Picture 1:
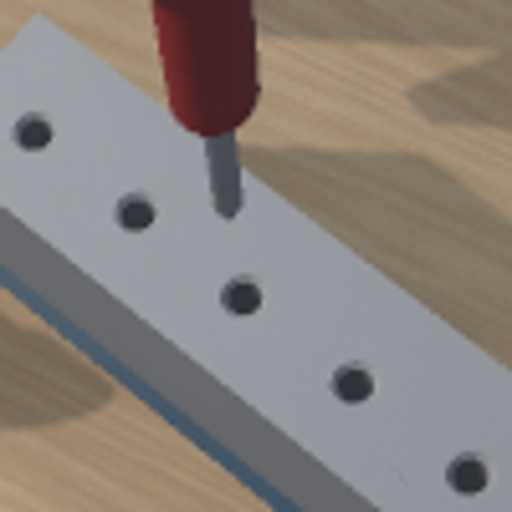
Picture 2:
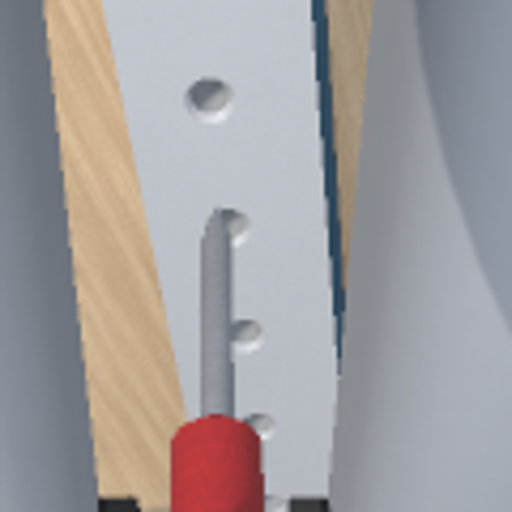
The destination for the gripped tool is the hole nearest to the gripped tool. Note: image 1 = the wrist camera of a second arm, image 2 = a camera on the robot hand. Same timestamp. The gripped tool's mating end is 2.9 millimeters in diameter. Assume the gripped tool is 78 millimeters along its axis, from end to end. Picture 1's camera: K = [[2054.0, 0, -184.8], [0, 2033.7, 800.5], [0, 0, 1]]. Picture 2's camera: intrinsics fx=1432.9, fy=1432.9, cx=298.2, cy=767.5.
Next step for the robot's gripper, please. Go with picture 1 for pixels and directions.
Swing the gripped tool's back end 3 degrees to the far side, pivoting on its leading end. Shift the gripped tool 0.06 cm right and 0.09 cm to the near side. Then slide it straight in.
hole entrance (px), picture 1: (244, 296)
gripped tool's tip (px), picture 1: (230, 219)
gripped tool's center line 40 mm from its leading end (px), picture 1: (205, 30)
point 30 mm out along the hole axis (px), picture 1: (231, 167)
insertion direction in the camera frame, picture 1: [0.24, 0.17, 0.96]
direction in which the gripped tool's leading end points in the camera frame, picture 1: [0.24, 0.11, 0.96]
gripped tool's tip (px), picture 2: (217, 208)
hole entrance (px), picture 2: (210, 101)
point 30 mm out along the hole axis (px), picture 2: (223, 313)
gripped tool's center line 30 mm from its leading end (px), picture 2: (217, 462)
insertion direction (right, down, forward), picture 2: [-0.07, -0.86, 0.50]
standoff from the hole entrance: 1.73 cm
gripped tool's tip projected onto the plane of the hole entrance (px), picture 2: (209, 91)
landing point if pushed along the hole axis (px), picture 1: (237, 289)
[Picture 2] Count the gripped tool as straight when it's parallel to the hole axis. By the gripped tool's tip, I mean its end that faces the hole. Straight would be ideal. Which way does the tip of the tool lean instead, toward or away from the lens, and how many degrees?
Toward the lens, 2°
